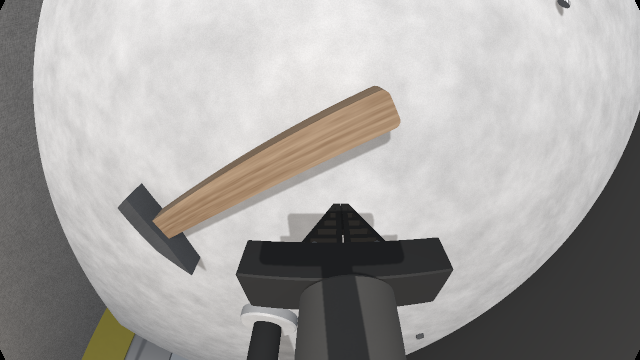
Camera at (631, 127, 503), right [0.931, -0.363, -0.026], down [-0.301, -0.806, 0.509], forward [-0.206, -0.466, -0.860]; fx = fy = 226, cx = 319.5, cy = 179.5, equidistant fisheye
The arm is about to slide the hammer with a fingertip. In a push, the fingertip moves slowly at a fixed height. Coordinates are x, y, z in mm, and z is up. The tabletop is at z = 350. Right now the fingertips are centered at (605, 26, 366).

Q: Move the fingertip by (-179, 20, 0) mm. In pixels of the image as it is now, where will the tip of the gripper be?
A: (170, 234)

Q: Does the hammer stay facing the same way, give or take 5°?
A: Yes.

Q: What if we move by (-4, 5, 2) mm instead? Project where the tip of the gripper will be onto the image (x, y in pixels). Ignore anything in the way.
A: (333, 204)
